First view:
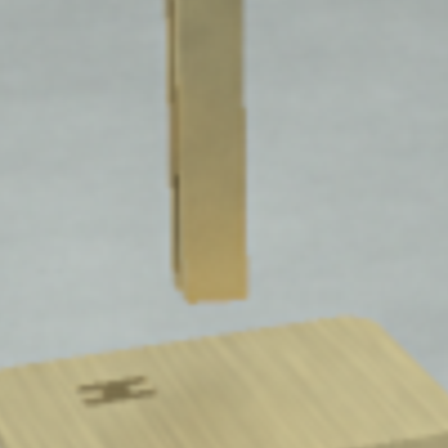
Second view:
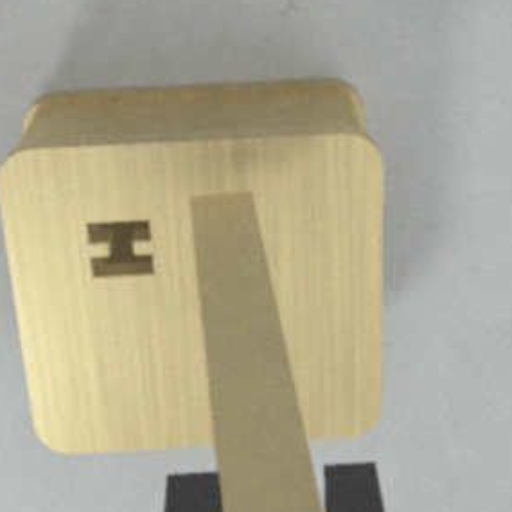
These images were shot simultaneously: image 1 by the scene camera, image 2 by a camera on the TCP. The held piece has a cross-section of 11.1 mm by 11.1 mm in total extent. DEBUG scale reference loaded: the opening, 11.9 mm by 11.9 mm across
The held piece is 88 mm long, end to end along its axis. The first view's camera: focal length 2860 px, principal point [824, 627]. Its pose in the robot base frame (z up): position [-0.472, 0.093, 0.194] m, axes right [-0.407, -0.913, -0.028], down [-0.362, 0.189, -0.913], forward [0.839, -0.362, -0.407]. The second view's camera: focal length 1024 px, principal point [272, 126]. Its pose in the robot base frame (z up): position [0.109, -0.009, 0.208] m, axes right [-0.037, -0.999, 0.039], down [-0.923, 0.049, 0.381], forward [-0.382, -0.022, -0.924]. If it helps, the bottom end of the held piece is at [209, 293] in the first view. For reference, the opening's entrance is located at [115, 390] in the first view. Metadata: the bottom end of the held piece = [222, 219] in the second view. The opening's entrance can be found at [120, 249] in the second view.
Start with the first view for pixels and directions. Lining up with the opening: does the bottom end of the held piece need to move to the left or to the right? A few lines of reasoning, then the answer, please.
Tip at [209, 293], opening at [115, 390]
Gap along the axis ≈ 11.3 mm
Pushed straight in, it lands at [217, 353]
Its miss has a component of 105.3 px to the right
Scale that way ≈ 5.77 px/mm
Offset = 105.3 / 5.77 = 18.2 mm
Answer: Left
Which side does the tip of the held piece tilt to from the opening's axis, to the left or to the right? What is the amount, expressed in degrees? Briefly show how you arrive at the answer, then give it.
Tip at [209, 293]
50 mm back along its center line: [203, 15]
If it were straight, that would be at [176, 13]
The difference has a component of 27.1 px to the right
At about 5.94 px/mm, that's 27.1 / 5.94 = 4.6 mm
Its tail end leans asin(4.6 / 50) = 5° that way, so its tip points to the left
Answer: Left, 5°
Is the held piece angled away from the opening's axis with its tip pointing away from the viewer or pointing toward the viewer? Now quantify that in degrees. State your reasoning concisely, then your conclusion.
If it were straight, the held piece would be seen about 73° from end-on
It's seen about 72° from end-on
Its tail end leans 73 - 72 = 1° toward the viewer, so its tip points away from the viewer
Answer: Away, 1°
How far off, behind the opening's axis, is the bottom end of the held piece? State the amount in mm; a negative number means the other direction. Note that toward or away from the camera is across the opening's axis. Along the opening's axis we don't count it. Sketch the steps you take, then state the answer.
The first view: tip at [209, 293], opening at [115, 390]
The second view: tip at [222, 219], opening at [120, 249]
Let g be the gap along the axis, d the offset away from the first view's camera, and s the offset to the right in the first view
s ≈ 18.3 mm
In the first view it looks 15.2 mm out along the axis: 0.95 g + 0.31 d - 0.01 s = 15.2
In the second view it looks -8.6 mm out along the axis: 0.5 g - 0.86 d - 0.08 s = -8.6
Solving: g = 11.3 mm, d = 14.9 mm
Answer: 14.9
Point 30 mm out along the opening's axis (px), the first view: [92, 223]
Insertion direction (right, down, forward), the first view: [0.03, 0.91, 0.41]
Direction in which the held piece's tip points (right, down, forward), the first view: [-0.07, 0.91, 0.42]
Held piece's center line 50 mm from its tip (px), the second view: [251, 401]
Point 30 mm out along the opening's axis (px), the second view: [103, 337]
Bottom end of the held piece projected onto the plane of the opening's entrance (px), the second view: [222, 191]
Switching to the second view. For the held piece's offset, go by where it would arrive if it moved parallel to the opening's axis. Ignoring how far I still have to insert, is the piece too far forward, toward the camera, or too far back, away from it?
It's too far forward.
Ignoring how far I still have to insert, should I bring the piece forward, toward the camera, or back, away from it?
I should bring it back.
